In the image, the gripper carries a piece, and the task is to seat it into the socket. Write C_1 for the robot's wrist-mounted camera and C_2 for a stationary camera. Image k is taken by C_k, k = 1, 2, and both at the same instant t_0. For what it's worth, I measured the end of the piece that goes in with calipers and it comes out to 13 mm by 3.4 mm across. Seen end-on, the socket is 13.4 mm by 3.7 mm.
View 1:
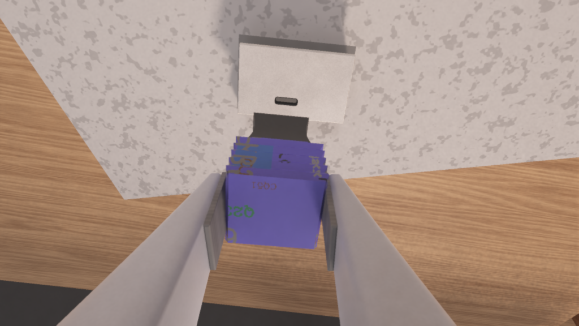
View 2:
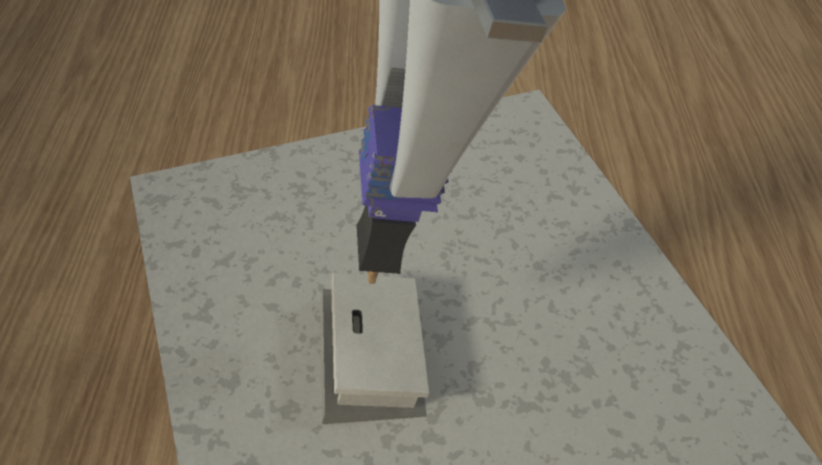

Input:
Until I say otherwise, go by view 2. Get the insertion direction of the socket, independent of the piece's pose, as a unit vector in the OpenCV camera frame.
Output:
[-0.22, 0.68, 0.70]

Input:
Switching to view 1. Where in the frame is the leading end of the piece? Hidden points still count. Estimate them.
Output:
(280, 119)

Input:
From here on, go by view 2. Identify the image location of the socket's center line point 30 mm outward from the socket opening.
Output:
(368, 282)

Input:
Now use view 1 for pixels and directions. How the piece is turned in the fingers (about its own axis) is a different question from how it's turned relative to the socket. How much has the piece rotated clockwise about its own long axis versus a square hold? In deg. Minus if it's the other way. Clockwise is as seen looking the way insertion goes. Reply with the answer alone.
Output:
5

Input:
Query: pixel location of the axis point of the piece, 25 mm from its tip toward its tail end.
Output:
(279, 138)

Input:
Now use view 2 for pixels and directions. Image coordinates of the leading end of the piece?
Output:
(370, 273)

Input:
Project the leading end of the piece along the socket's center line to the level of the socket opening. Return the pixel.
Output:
(358, 317)

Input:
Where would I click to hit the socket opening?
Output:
(357, 321)

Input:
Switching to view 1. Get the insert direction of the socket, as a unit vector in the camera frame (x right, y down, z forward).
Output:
[0.01, -0.48, 0.88]

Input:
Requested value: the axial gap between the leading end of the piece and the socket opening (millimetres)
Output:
33.4

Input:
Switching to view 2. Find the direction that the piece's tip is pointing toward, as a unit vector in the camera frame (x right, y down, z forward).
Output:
[-0.22, 0.68, 0.70]

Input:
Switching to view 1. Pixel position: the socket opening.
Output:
(286, 101)

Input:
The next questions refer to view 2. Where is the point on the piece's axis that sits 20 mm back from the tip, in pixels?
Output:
(379, 244)

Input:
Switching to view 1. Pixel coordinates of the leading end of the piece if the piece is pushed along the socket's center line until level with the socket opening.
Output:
(282, 99)

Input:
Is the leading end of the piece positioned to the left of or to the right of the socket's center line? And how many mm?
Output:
2.5 mm left

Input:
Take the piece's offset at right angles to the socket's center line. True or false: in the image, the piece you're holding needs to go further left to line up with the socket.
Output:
False

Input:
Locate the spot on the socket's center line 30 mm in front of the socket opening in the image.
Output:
(285, 118)

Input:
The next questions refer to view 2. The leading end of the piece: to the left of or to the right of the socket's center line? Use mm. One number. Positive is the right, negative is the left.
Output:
0.0
